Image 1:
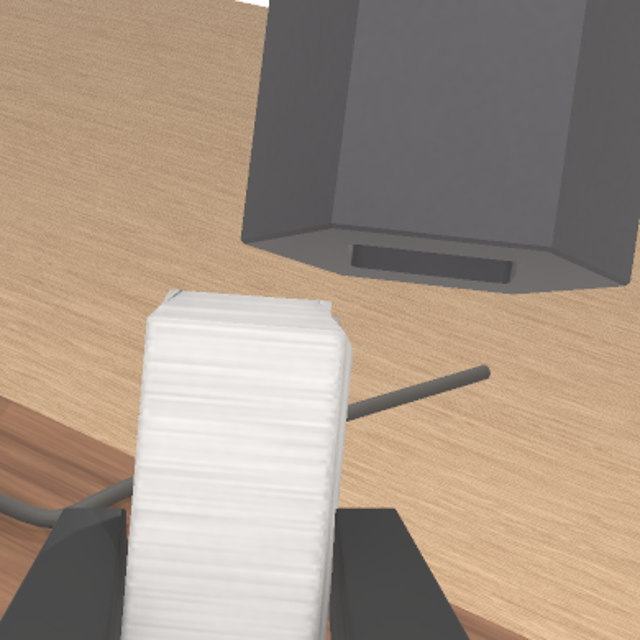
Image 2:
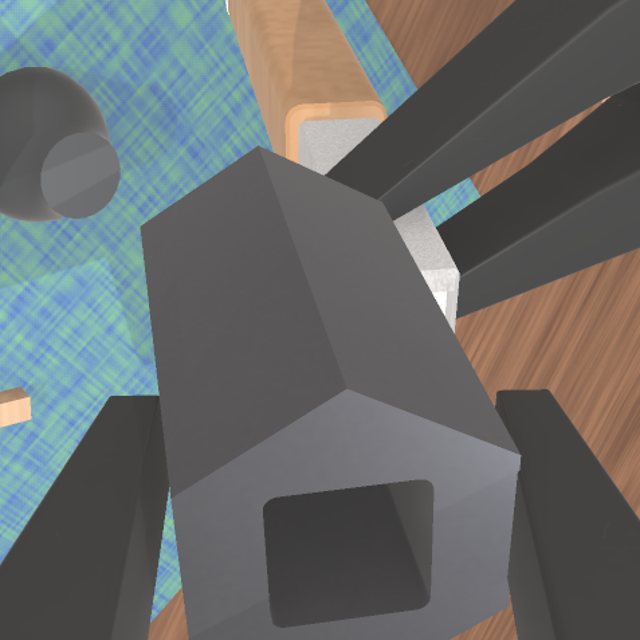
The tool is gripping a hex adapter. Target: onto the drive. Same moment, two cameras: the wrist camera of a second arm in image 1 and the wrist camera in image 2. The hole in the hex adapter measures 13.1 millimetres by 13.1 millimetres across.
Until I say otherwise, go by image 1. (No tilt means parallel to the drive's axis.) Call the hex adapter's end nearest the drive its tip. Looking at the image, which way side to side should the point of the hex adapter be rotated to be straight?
Right

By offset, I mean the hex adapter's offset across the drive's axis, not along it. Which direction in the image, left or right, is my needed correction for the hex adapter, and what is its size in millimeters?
Left, 12 mm

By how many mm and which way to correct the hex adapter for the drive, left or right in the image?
12 mm left

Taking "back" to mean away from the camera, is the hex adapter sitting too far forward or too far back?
too far back

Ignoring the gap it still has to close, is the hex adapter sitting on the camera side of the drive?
No
